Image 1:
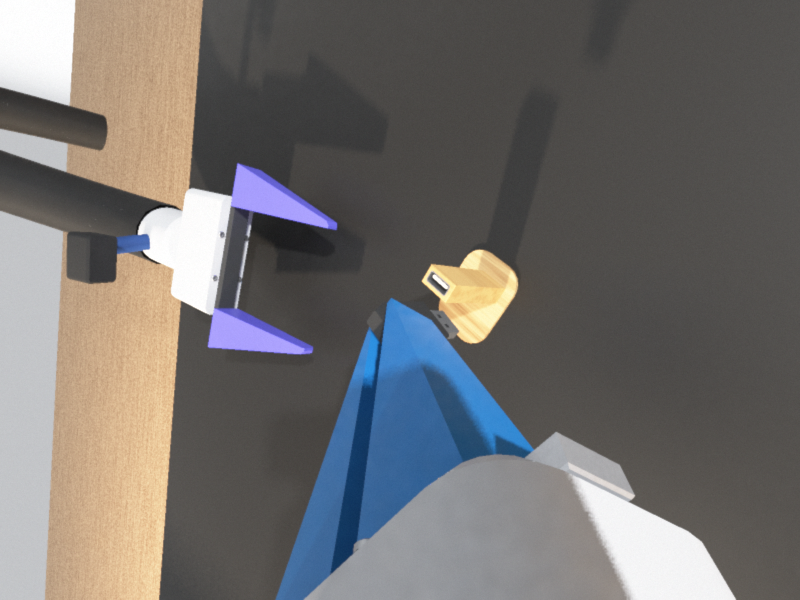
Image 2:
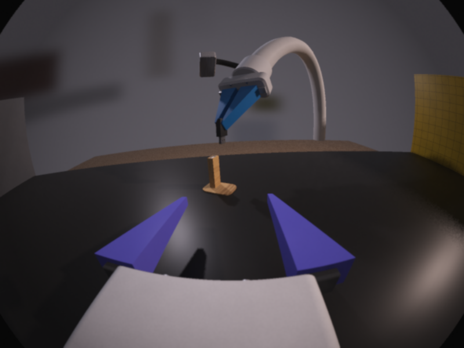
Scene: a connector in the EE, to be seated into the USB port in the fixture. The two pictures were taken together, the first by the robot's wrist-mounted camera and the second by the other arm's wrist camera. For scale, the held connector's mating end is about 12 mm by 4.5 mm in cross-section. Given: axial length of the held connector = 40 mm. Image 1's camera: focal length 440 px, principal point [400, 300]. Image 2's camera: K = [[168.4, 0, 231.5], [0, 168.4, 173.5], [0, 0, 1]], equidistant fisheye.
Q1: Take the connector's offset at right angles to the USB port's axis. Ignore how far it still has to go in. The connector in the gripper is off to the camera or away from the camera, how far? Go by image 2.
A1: Away from the camera, 18.8 mm.

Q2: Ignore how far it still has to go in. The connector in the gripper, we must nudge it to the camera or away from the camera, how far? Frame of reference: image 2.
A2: To the camera, 18.8 mm.

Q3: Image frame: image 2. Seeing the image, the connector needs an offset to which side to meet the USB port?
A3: The left

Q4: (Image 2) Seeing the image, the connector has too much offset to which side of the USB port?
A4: The right
